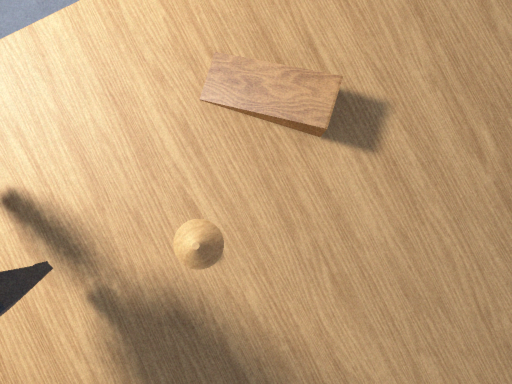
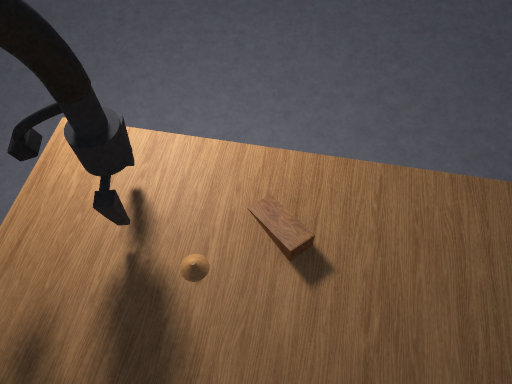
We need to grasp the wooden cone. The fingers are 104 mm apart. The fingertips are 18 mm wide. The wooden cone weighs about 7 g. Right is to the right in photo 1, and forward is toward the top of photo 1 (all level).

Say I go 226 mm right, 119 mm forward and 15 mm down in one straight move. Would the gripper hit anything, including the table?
Yes.
